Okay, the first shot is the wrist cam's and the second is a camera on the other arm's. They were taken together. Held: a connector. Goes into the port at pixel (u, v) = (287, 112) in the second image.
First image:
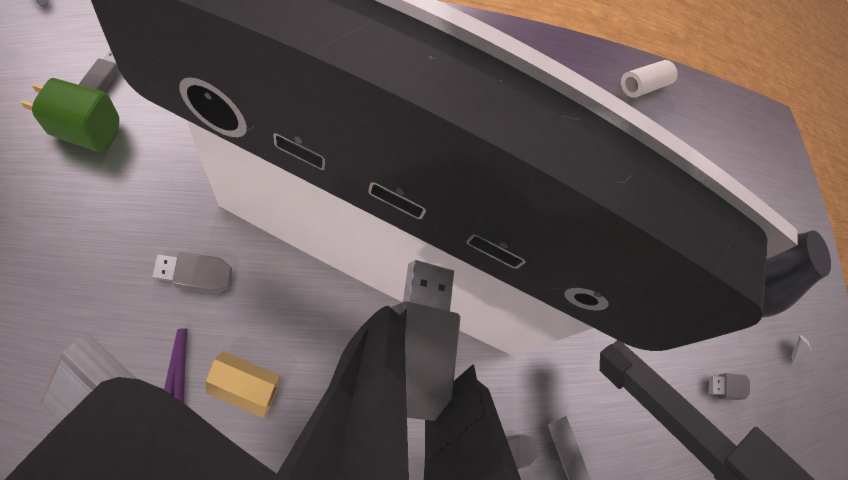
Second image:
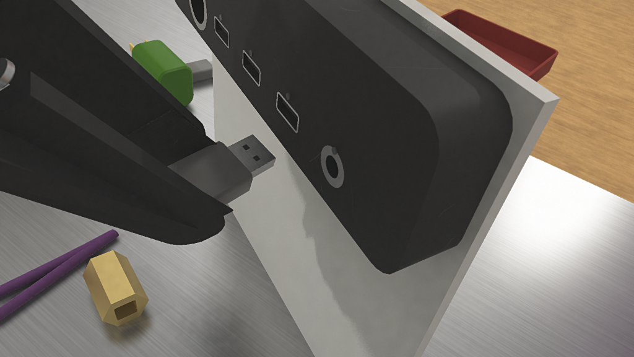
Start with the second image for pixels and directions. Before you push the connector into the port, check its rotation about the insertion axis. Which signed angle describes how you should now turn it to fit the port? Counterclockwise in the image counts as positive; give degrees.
+13°
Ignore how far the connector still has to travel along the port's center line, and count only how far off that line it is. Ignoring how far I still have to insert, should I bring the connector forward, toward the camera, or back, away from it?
I should bring it forward.
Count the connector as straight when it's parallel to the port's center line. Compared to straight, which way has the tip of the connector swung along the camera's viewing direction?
Away from the camera
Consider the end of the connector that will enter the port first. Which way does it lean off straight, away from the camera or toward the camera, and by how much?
Away from the camera, 13°
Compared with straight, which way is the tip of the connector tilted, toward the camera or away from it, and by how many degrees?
Away from the camera, 13°
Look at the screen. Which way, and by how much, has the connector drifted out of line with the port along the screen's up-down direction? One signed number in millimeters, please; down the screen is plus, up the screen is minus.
+10 mm
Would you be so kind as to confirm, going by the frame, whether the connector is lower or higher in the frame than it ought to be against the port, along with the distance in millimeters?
Lower, 10 mm
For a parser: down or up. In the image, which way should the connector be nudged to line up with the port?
up
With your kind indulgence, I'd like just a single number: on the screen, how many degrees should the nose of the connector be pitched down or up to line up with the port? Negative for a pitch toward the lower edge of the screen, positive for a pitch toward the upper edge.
-12°
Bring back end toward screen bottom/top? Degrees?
Toward screen top, 12°
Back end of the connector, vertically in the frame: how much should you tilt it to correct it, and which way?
12°, up
